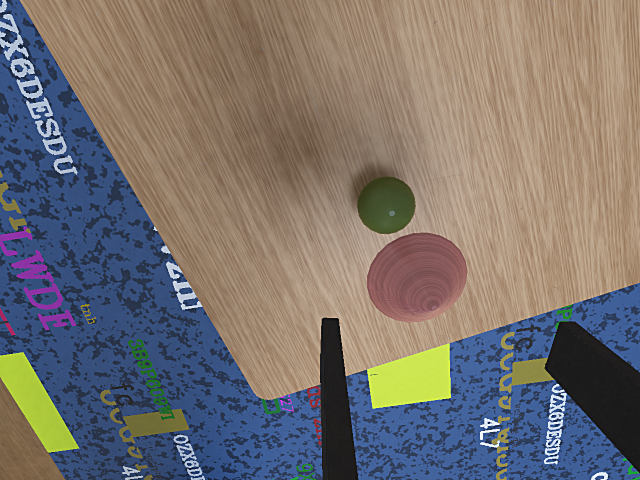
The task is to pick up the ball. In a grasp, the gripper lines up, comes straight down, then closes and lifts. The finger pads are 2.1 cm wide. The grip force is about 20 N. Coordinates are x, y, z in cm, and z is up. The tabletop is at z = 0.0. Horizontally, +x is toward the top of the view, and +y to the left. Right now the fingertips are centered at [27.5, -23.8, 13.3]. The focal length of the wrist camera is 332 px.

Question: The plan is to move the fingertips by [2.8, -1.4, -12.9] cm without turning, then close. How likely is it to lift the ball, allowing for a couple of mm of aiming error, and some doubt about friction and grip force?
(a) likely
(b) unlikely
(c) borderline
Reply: a

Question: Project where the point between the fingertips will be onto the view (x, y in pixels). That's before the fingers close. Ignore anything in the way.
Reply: [400, 187]

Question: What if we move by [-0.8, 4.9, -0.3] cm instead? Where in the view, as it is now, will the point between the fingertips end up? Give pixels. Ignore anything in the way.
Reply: [305, 355]

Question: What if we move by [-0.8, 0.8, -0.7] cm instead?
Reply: [414, 347]

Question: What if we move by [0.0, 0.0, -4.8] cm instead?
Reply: [408, 279]

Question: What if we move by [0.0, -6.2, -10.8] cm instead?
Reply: [476, 236]

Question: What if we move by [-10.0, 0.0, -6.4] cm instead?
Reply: [386, 408]

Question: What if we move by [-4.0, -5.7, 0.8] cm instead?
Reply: [589, 442]

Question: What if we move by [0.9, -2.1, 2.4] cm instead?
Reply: [555, 369]
